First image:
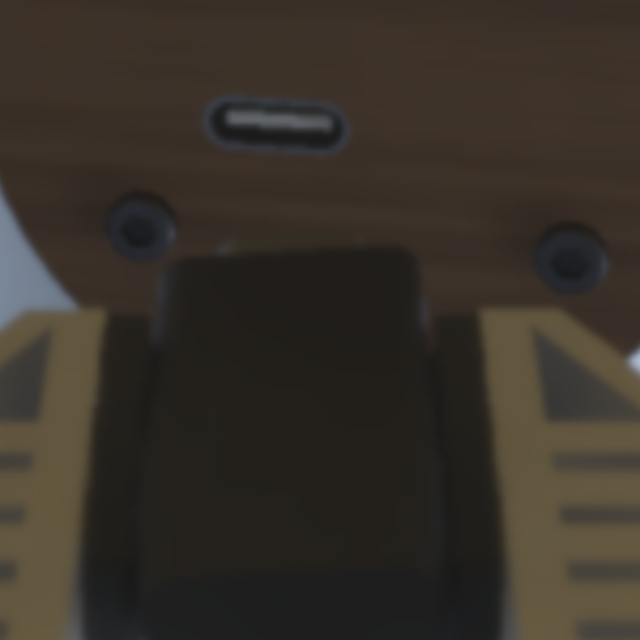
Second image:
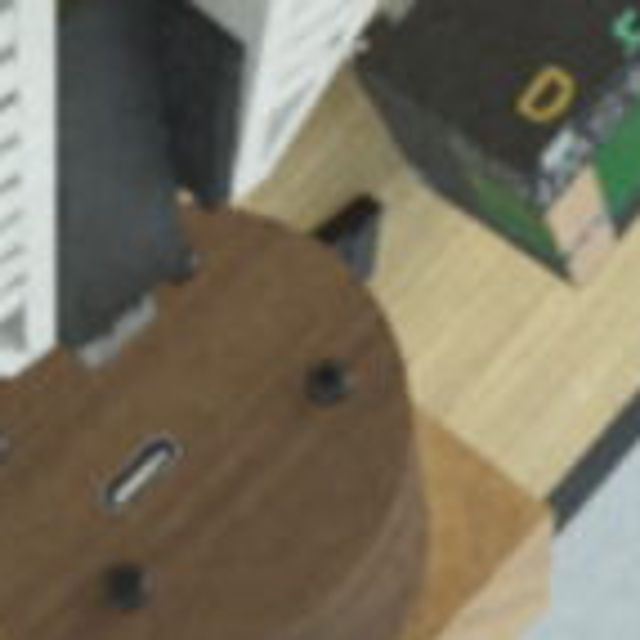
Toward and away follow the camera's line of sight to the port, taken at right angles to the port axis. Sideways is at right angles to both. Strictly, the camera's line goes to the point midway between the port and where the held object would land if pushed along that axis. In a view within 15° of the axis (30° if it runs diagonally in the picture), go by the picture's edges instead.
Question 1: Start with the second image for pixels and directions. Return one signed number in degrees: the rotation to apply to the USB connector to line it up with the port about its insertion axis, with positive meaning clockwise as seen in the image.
4
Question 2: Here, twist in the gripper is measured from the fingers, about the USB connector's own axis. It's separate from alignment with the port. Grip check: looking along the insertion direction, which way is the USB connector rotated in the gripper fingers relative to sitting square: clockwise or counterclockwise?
Counterclockwise
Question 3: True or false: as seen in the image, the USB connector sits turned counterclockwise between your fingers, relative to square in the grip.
True
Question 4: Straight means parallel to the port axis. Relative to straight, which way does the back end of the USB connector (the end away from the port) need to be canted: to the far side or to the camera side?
Camera side
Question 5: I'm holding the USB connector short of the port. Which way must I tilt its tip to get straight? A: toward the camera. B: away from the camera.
B
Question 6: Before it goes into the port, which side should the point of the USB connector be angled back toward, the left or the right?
It should be angled back toward the right.
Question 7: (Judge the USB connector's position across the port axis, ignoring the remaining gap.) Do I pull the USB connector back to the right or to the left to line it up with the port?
left
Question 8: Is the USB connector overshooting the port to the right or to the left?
right
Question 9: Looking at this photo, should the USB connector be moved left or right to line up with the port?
It should be moved left.
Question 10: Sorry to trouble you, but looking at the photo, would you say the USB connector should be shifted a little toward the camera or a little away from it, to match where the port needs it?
toward
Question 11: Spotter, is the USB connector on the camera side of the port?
No
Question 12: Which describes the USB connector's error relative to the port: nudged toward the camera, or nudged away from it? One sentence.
It's nudged away from the camera.
